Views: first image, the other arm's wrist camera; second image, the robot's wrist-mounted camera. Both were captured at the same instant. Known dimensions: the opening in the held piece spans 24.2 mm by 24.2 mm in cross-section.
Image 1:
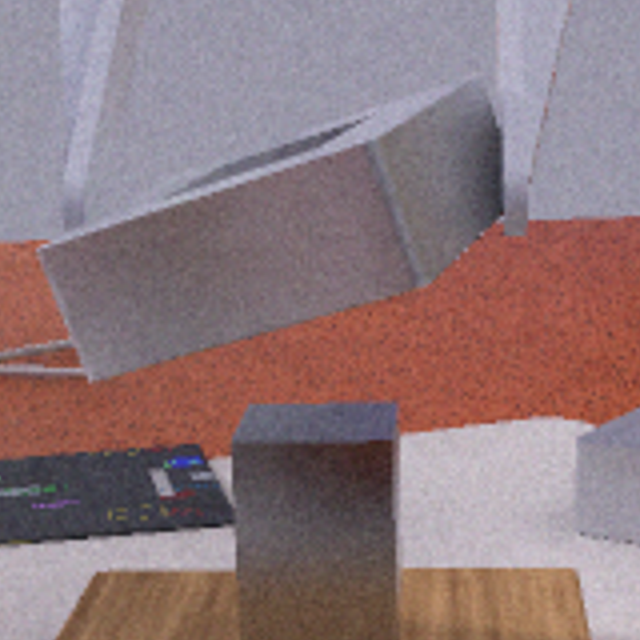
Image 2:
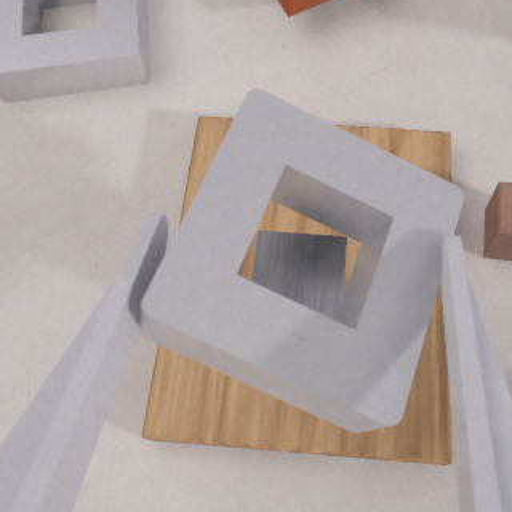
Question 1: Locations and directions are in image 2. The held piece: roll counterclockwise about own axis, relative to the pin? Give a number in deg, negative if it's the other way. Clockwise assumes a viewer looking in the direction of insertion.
-16.1
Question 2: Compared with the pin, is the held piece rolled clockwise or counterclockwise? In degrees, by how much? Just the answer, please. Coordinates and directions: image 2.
16.1° clockwise
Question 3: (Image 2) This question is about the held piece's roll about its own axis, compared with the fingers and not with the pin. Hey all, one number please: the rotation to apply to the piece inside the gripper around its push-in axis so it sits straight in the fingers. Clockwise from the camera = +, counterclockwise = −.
-16.0°
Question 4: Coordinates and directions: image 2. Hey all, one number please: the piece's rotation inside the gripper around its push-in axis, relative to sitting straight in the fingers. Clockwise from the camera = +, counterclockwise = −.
16.0°
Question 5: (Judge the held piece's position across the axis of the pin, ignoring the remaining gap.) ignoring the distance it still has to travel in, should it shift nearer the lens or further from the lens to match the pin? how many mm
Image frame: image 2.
further from the lens, 3.3 mm
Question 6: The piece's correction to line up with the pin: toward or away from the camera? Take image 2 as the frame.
Away
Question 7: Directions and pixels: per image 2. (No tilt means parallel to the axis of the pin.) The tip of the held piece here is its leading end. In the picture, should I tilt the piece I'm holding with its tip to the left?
No
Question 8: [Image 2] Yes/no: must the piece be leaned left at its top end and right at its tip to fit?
yes
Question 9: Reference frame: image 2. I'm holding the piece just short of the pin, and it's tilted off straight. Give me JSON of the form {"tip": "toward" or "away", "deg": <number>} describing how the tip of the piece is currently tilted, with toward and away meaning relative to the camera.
{"tip": "away", "deg": 4.2}
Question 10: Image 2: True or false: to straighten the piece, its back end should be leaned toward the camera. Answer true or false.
false
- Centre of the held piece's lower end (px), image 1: (314, 286)
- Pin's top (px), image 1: (317, 421)
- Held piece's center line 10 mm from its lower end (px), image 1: (289, 217)
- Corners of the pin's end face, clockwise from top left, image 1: (248, 403), (398, 402), (393, 440), (230, 442)
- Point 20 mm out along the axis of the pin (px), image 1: (312, 278)
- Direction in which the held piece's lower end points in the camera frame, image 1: [0.33, 0.90, 0.27]
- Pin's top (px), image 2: (298, 277)
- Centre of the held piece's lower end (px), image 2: (293, 269)
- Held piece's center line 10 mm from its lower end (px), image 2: (306, 256)
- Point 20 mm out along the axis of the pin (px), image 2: (294, 251)
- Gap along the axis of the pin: 18.3 mm
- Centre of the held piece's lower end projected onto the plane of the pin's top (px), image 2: (297, 291)
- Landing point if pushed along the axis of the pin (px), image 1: (318, 415)
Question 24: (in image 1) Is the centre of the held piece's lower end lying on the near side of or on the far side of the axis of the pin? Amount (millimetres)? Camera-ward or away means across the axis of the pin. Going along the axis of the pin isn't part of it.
3.3 mm to the far side
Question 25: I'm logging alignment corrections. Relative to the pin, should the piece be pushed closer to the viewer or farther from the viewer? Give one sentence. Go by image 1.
It should be pushed closer to the viewer.
